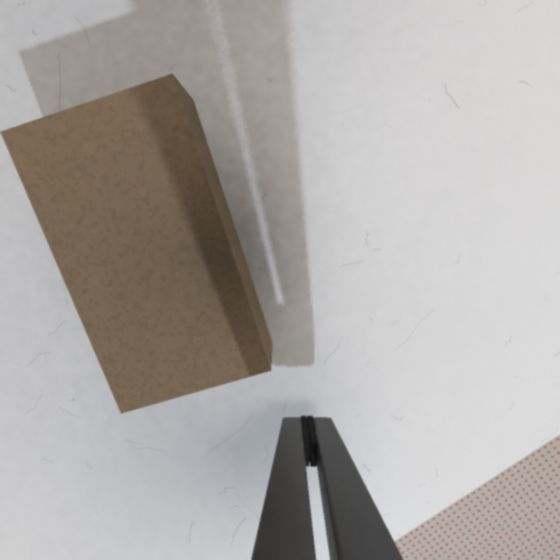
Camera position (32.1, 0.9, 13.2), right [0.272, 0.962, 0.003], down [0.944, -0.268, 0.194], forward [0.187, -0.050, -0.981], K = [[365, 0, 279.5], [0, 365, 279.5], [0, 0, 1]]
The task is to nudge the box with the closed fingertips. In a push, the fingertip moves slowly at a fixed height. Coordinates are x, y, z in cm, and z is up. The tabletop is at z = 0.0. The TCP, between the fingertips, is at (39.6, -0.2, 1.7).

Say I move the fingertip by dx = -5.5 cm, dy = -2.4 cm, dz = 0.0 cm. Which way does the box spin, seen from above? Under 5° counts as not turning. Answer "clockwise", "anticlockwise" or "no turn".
no turn

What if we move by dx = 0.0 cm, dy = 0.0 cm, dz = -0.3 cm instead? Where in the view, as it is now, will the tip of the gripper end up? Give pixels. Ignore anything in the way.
(305, 421)
